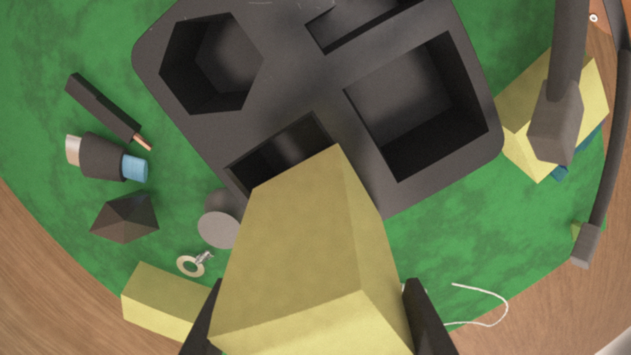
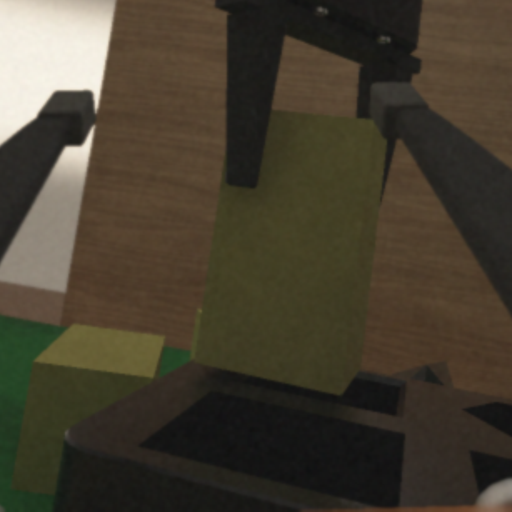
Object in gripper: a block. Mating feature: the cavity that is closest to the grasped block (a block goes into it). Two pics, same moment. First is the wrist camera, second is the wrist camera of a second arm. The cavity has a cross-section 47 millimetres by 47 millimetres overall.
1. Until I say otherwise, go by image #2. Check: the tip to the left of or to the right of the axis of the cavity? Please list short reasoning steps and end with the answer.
Tip at (282, 365), cavity at (324, 380)
Gap along the axis ≈ 2.8 mm
Pushed straight in, it lands at (281, 374)
Its miss has a component of 43.8 px to the left
Scale that way ≈ 3.11 px/mm
Offset = 43.8 / 3.11 = 14.1 mm
Answer: Left
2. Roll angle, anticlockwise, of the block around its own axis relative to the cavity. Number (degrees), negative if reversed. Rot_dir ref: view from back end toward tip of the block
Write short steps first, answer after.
Across its tip, its midline runs from (217, 350) to (351, 380)
Matched to the cavity, that would run from (216, 351) to (352, 379)
So it's rolled about 2° clockwise
Answer: -2
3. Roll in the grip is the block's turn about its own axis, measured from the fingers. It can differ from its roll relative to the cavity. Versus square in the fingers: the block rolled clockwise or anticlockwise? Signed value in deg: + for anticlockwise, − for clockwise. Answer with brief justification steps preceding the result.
Across its tip, its midline runs from (217, 350) to (351, 380)
Square in the fingers, that would run from (236, 347) to (336, 385)
So it's rolled about 31° anticlockwise
Answer: 31
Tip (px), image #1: (318, 203)
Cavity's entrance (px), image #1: (296, 183)
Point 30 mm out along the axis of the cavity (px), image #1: (292, 221)
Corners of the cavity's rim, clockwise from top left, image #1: (227, 170), (311, 116), (364, 195), (285, 236)
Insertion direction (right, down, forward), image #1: [0.00, -0.47, 0.88]
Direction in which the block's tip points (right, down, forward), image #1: [0.00, -0.47, 0.88]
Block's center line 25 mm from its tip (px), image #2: (292, 287)
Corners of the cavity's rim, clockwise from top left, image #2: (237, 380), (269, 354), (400, 380), (396, 414)
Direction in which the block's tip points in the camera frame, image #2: [-0.14, 0.98, -0.14]
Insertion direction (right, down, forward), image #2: [-0.14, 0.98, -0.14]
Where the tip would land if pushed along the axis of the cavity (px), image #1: (318, 200)
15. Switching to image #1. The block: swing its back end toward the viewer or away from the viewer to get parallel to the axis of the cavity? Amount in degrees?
0°
